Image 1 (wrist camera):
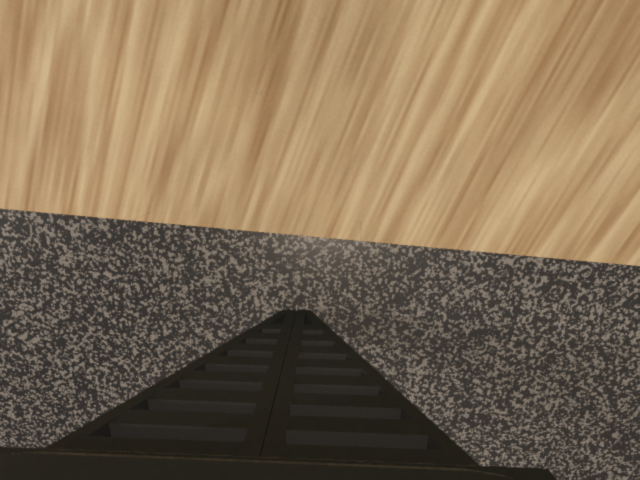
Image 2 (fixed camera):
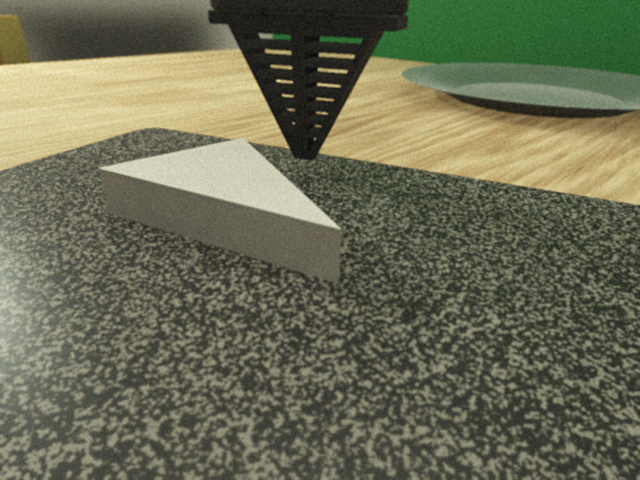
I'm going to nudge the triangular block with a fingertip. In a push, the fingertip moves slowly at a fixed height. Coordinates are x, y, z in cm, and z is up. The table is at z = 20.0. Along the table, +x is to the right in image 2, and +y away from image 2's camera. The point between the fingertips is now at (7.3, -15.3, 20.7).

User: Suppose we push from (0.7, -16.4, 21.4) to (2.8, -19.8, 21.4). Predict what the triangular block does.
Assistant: It slides along with almost no turn.
